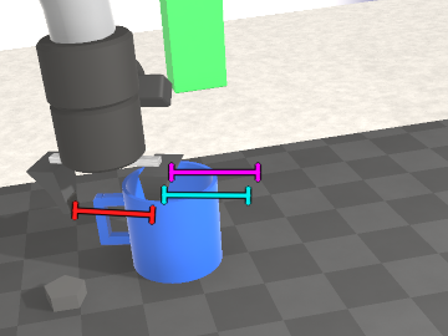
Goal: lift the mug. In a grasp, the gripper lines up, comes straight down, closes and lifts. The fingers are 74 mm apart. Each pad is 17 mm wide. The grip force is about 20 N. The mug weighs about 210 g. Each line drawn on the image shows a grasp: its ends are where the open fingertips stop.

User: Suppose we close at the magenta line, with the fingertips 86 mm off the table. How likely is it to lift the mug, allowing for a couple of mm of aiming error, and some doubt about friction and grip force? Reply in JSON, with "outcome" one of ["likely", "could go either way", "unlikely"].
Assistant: {"outcome": "unlikely"}
